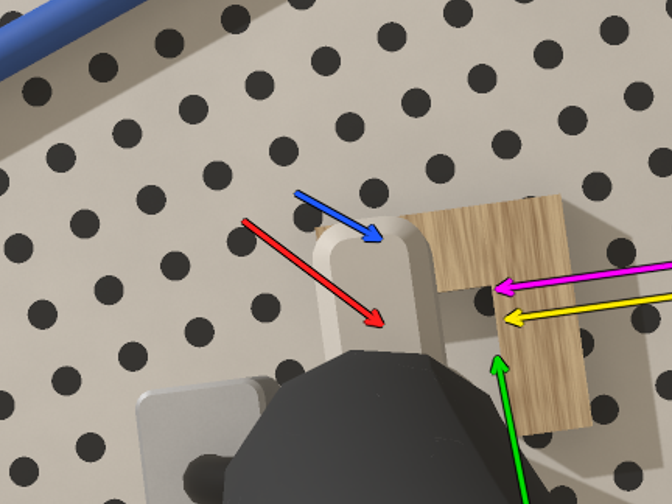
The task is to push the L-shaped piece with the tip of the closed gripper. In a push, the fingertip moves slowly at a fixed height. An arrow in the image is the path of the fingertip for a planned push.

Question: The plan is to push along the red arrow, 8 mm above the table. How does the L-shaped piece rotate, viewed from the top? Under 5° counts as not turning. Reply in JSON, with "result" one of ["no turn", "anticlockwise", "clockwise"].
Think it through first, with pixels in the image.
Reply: The push goes from [244, 221] to [380, 324].
In the image, it goes mostly right.
The center of mass is at [481, 291].
The push's line passes below the center of mass.
Pushing right, below the center of mass, turns it counterclockwise.
Answer: {"result": "anticlockwise"}
